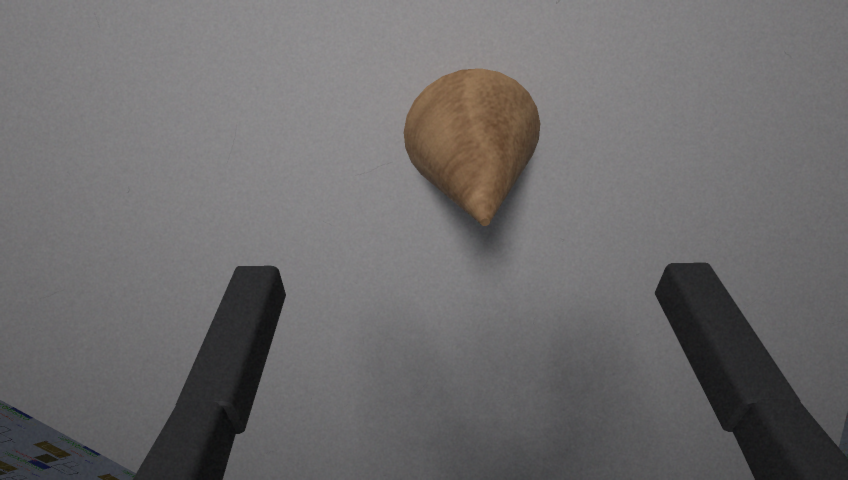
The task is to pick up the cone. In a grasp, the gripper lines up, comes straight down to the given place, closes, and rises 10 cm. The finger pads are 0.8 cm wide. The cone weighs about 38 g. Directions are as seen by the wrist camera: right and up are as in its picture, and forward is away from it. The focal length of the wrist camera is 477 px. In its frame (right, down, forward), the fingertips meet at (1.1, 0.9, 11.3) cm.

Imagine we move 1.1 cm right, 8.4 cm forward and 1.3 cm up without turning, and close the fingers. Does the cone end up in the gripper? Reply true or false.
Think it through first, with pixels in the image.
Open fingertips: (370, 231) and (585, 230)
Their height above the table: 4.0 cm
Way in: clear.
Between the pads: nothing. They close 0.7 cm to the side of it.
Answer: false

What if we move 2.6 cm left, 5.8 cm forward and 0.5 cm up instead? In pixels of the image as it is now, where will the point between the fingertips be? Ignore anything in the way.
(381, 253)

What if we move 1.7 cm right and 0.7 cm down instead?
(543, 309)

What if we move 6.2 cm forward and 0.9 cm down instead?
(454, 290)

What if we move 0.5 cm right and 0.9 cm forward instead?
(487, 276)

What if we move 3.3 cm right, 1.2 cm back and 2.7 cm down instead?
(632, 412)

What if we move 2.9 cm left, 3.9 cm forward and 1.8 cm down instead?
(366, 324)

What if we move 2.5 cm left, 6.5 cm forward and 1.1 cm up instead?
(386, 235)

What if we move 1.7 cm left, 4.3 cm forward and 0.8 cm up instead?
(406, 245)
